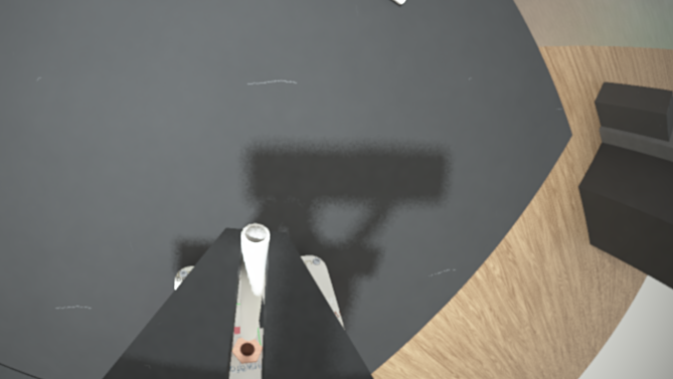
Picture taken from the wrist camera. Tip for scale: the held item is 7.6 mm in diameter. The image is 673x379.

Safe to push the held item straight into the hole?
Yes. It's lined up and straight, so push it straight in.
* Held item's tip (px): x=248, y=333
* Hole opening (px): x=247, y=349
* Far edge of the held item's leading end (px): x=249, y=325
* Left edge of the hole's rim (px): x=239, y=348
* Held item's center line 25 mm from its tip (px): x=250, y=311
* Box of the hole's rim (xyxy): [239, 342, 254, 356]
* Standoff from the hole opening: 26.7 mm
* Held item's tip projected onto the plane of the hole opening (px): x=247, y=349
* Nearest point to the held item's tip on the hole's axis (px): x=248, y=332
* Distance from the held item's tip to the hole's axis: 0.1 mm
